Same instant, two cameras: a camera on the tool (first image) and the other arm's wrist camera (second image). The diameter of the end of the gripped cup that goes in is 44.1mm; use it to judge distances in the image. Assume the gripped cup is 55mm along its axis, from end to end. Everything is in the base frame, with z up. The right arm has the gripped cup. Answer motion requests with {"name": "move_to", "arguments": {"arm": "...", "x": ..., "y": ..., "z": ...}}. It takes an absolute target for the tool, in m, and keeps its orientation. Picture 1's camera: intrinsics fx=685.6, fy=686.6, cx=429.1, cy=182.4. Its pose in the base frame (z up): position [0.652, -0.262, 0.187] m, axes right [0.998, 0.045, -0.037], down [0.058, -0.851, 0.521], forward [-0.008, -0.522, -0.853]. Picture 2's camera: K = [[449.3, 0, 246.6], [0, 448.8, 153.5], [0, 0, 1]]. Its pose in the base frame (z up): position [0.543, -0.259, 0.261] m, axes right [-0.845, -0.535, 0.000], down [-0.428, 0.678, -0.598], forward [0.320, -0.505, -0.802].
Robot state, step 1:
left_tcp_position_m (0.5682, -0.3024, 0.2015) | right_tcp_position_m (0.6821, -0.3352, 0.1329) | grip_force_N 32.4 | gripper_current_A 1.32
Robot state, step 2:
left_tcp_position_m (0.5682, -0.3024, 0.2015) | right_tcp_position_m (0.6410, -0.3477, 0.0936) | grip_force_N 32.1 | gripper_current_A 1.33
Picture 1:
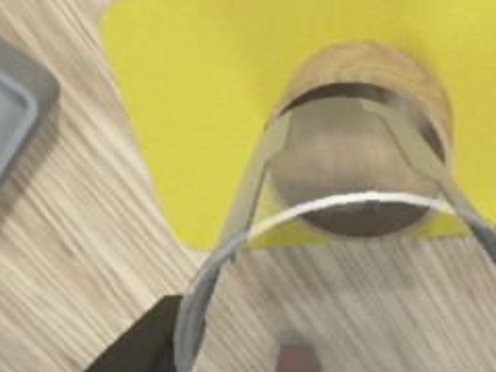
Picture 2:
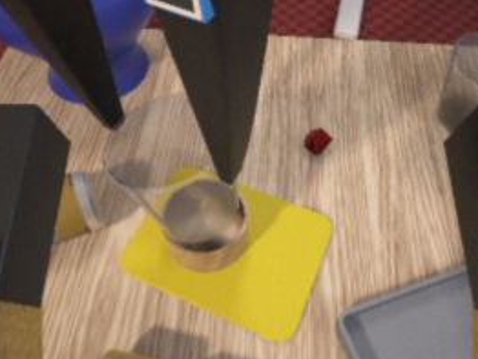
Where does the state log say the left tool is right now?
(0.5682, -0.3024, 0.2015)

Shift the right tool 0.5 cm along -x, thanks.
{"name": "move_to", "arguments": {"arm": "right", "x": 0.6360, "y": -0.3477, "z": 0.0936}}

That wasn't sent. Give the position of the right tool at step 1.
(0.6821, -0.3352, 0.1329)

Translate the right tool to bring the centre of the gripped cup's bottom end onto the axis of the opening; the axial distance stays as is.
{"name": "move_to", "arguments": {"arm": "right", "x": 0.6424, "y": -0.3520, "z": 0.0936}}
